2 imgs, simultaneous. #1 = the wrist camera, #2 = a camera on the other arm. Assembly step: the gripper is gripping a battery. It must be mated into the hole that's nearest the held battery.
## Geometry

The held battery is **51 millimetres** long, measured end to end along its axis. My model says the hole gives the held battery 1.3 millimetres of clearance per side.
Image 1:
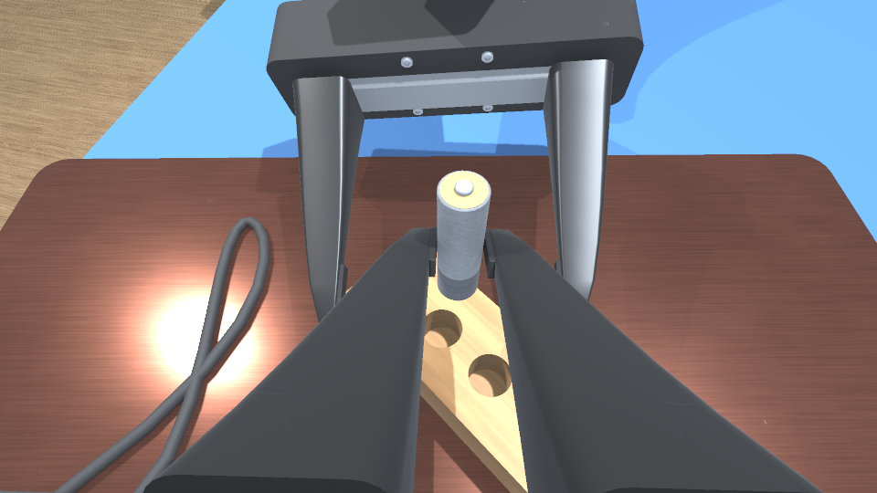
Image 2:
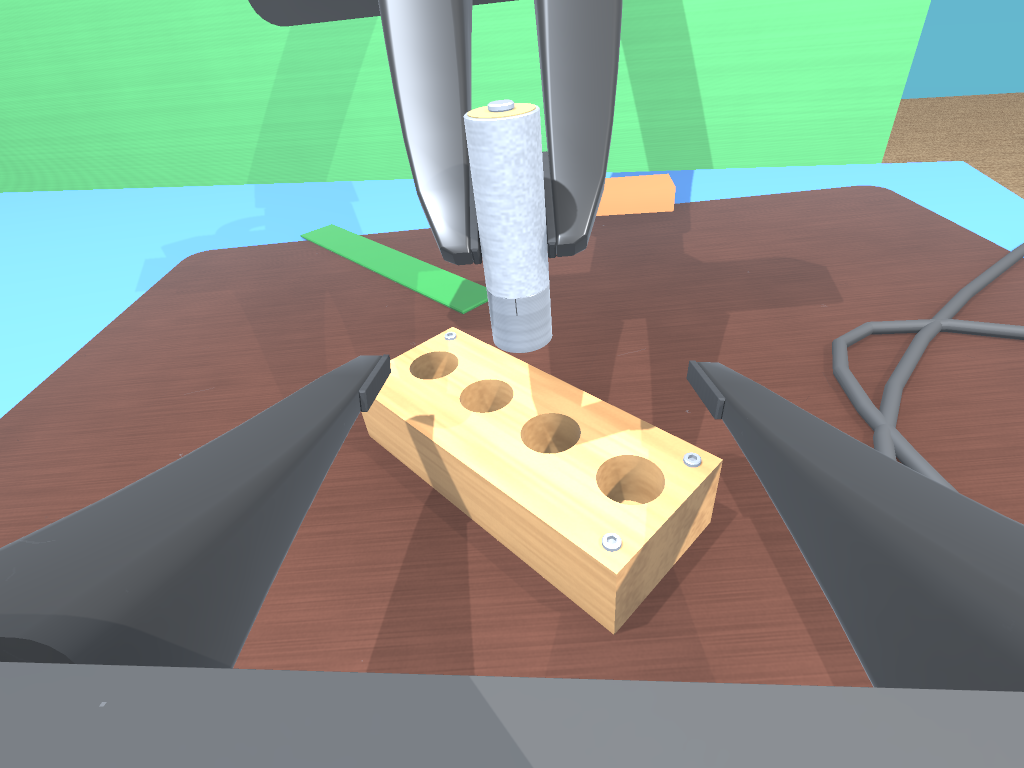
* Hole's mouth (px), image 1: (441, 328)
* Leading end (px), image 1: (457, 283)
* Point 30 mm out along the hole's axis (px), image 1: (442, 293)
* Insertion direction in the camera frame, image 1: [0.00, 0.55, 0.83]
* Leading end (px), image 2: (522, 337)
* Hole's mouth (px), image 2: (550, 432)
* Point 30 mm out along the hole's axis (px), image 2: (544, 342)
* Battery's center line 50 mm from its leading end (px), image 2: (501, 109)
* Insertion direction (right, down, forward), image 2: [0.09, 0.80, 0.60]
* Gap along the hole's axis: 33 mm
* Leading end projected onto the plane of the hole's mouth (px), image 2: (532, 439)
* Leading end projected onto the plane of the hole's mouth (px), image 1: (454, 322)
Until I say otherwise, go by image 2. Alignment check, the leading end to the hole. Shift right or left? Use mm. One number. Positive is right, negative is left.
5
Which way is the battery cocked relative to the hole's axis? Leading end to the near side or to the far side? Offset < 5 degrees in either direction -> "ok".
ok
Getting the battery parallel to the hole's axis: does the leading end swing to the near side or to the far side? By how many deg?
0.0 degrees
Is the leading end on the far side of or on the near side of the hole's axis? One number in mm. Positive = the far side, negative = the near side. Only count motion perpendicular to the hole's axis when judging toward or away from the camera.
-2
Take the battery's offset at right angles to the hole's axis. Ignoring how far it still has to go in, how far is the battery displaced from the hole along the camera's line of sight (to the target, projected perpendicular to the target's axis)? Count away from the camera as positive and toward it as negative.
-2 mm
